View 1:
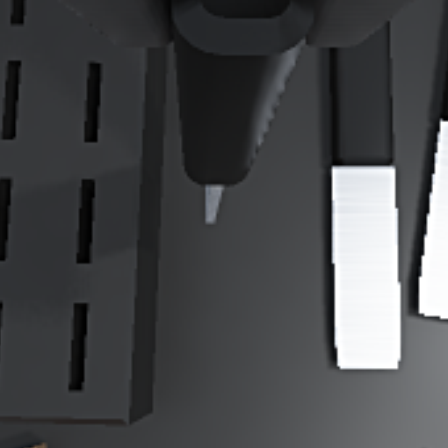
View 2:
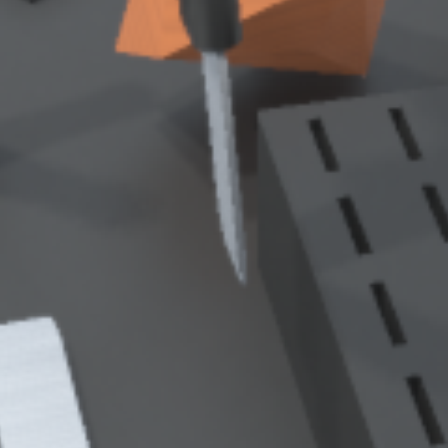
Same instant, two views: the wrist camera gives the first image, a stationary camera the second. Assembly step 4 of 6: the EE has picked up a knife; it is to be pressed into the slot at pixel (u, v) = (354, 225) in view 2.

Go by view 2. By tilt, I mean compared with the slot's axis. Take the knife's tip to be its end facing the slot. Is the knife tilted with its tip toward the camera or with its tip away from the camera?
It's tilted 4° with its tip toward the camera.
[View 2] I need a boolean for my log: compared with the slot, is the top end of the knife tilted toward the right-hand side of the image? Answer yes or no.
no
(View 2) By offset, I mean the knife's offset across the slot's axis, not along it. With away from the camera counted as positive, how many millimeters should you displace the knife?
15.2 mm
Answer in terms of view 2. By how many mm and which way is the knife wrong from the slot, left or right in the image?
26.4 mm left
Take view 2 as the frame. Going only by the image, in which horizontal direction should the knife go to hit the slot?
Rightward
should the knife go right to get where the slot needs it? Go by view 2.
yes
